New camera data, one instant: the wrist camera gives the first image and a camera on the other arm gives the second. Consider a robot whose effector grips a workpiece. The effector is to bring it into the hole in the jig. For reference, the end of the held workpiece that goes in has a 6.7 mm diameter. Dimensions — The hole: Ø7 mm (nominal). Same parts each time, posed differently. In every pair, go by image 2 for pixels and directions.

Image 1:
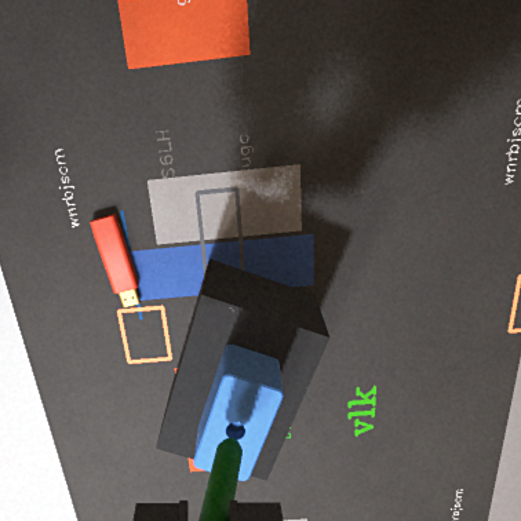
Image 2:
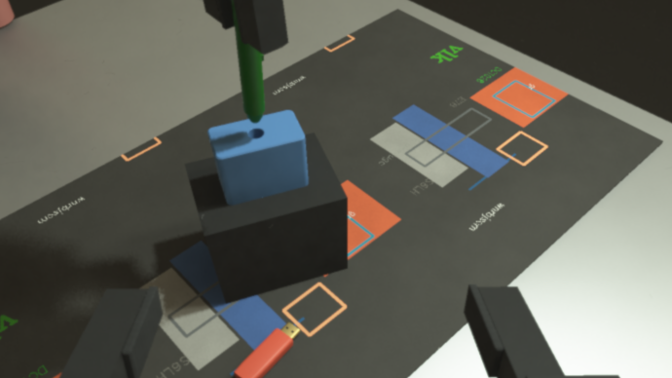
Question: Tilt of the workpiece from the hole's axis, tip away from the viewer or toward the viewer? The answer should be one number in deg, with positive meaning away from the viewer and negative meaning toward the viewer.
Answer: 4
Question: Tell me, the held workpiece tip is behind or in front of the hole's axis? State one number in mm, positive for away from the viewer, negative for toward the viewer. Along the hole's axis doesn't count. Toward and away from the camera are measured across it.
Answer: -1.2

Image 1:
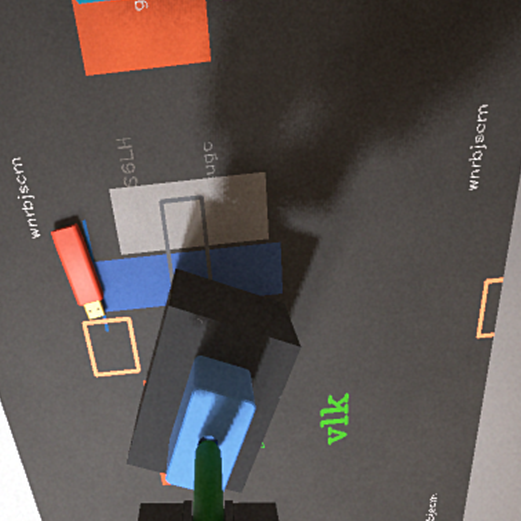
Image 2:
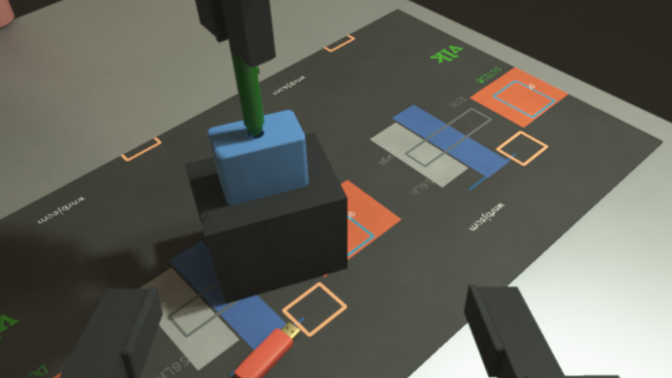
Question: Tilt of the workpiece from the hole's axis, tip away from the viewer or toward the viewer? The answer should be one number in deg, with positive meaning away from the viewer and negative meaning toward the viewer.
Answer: 0
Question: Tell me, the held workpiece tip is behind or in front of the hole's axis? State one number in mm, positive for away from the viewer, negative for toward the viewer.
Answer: 0.0

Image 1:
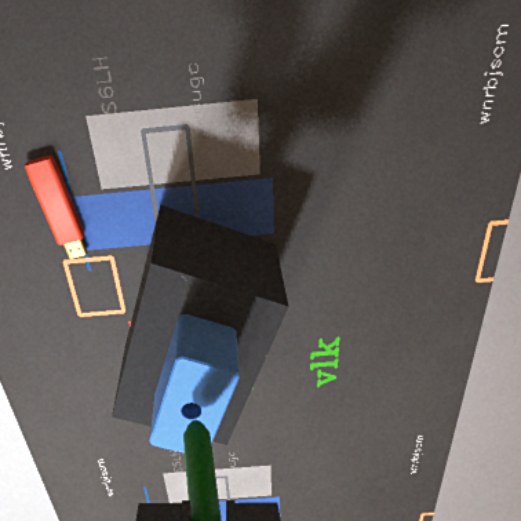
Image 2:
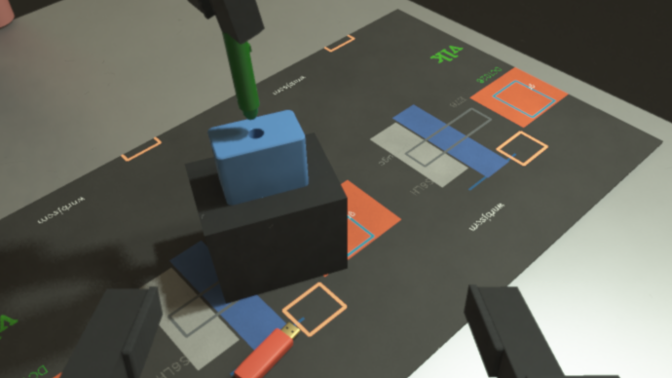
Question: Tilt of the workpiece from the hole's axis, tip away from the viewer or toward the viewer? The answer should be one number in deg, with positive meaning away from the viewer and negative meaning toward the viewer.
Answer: -4
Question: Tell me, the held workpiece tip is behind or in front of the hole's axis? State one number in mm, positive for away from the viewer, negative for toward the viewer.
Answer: 1.3

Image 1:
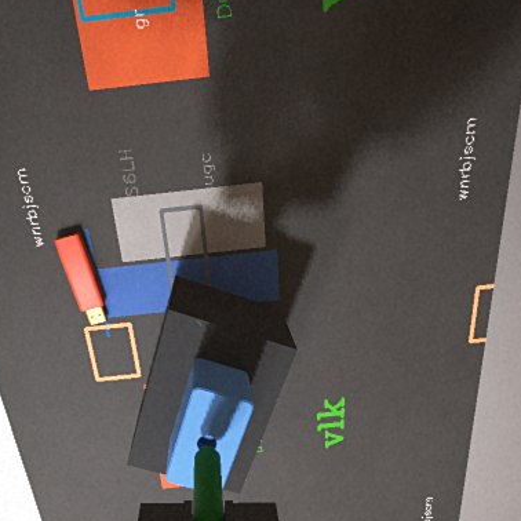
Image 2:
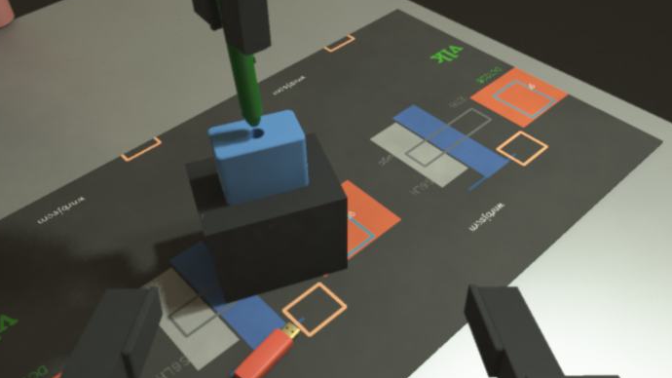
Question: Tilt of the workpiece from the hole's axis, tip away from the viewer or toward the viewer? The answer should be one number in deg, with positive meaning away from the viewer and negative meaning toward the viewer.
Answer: 1
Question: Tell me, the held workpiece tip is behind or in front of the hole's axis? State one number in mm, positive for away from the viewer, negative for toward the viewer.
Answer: 0.0

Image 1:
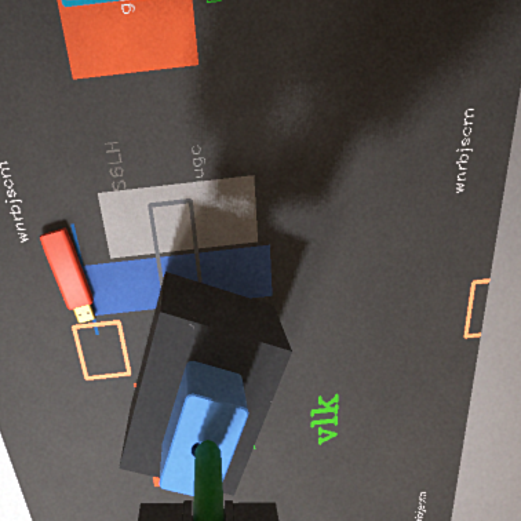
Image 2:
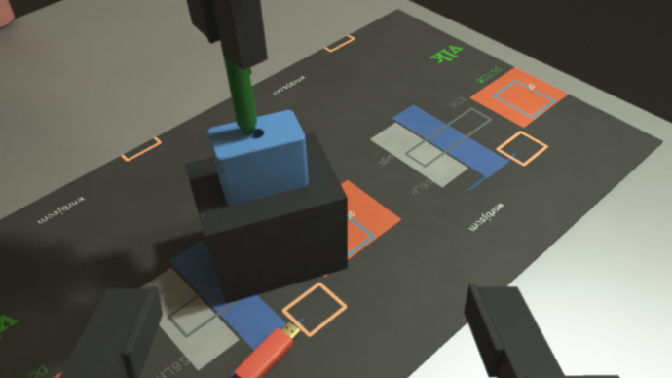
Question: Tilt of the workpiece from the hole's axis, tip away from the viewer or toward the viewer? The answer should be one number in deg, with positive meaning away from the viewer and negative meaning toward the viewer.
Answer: 2
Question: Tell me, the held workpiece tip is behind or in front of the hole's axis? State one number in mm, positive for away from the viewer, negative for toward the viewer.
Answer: 1.1
